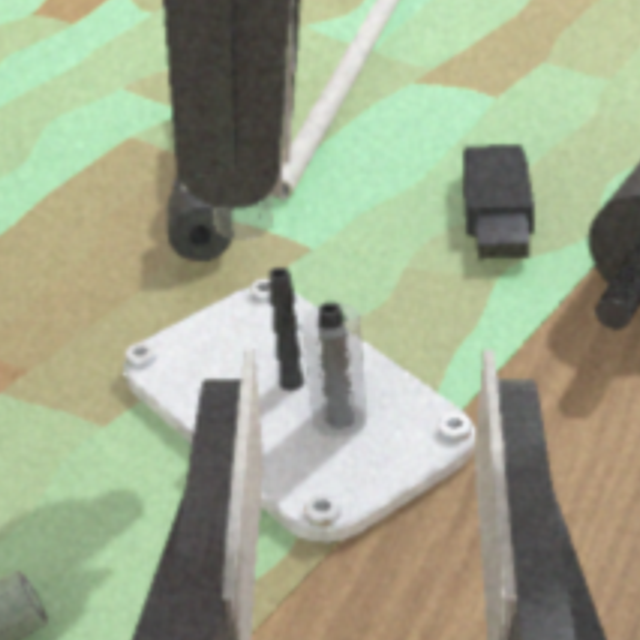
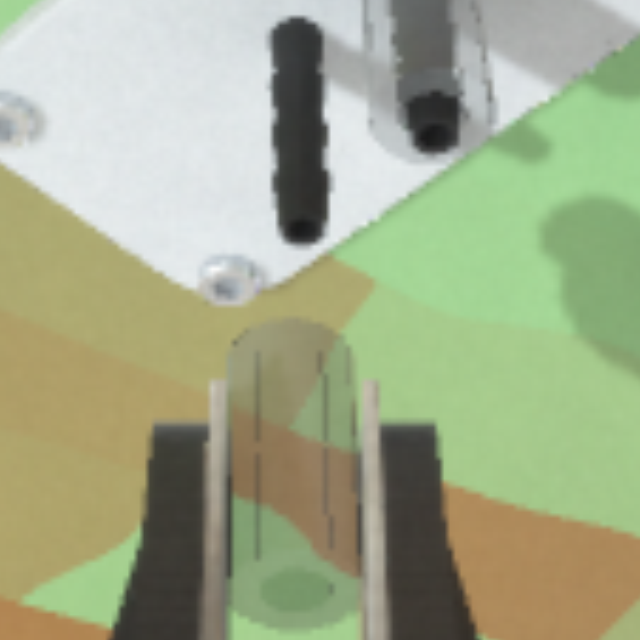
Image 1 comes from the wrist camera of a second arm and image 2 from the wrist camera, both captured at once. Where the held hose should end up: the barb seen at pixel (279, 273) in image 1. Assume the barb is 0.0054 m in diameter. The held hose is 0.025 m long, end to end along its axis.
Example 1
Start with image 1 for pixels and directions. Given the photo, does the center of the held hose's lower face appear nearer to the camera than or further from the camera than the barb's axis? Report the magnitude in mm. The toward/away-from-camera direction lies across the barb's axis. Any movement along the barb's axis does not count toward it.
2.4 mm further

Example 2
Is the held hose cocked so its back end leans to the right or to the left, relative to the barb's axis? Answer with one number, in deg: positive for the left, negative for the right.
0

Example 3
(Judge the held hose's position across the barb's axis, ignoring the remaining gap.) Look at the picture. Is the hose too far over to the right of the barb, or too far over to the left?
left
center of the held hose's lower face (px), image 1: (244, 224)
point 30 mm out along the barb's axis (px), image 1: (264, 138)
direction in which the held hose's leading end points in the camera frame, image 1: [0.05, 0.78, 0.63]
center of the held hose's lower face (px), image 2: (290, 359)
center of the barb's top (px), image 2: (302, 229)
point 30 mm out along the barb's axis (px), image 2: (311, 492)
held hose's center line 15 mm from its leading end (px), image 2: (293, 492)
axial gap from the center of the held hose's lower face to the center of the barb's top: 10.3 mm
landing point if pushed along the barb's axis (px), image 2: (288, 276)
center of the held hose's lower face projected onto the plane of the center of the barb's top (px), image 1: (250, 269)
